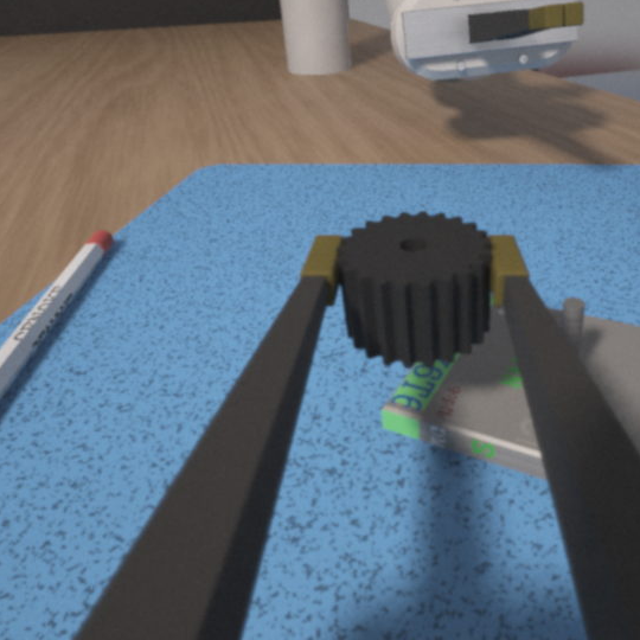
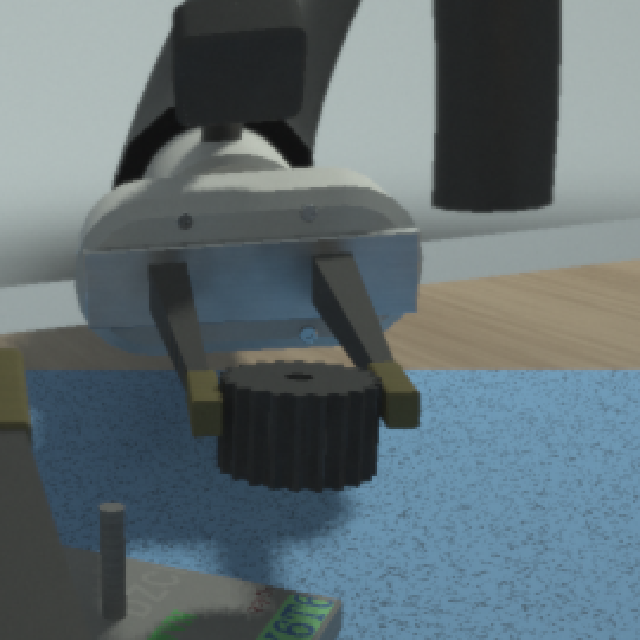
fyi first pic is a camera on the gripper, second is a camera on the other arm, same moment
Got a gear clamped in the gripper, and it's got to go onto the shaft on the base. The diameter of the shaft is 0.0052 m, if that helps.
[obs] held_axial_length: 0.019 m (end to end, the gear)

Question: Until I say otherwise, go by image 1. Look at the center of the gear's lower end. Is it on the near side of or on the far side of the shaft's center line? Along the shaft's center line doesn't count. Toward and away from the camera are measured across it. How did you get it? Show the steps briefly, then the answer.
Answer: Image 1: lower end at (418, 321), shaft at (574, 302)
Image 2: lower end at (295, 467), shaft at (111, 506)
Let g be the gap along the axis, d the offset away from image 1's camera, and s the offset to the right in image 1
s ≈ -35.7 mm
In image 1 it looks -8.4 mm out along the axis: 0.86 g + 0.51 d + 0.07 s = -8.4
In image 2 it looks 7.6 mm out along the axis: 0.92 g - 0.38 d + 0.06 s = 7.6
Solving: g = 3.4 mm, d = -17.3 mm
Answer: near side
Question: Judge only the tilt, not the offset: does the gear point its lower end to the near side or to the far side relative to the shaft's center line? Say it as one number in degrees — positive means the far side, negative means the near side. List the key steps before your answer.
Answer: If it were straight, the gear would be seen about 57° from end-on
It's seen about 54° from end-on
Its upper end leans 57 - 54 = 3° to the near side, so its lower end points to the far side
Answer: 3
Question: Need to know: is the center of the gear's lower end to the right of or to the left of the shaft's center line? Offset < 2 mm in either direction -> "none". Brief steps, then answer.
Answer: Lower end at (418, 321), shaft at (574, 302)
Gap along the axis ≈ 3.5 mm
Pushed straight on, it lands at (418, 334)
Its miss has a component of 153.7 px left
Scale that way ≈ 4.31 px/mm
Offset = 153.7 / 4.31 = 35.7 mm
Answer: left
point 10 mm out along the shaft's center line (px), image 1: (578, 266)
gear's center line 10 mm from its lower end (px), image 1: (415, 283)
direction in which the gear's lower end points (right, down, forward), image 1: [0.05, 0.86, 0.50]
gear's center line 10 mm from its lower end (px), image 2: (297, 421)
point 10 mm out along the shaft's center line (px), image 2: (110, 460)
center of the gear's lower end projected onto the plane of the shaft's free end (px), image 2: (294, 483)
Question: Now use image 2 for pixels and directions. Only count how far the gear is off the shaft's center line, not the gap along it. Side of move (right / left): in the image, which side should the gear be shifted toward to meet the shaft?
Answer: Left
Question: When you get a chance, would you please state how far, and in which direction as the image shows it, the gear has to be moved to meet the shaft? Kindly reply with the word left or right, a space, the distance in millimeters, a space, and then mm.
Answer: left 37.1 mm
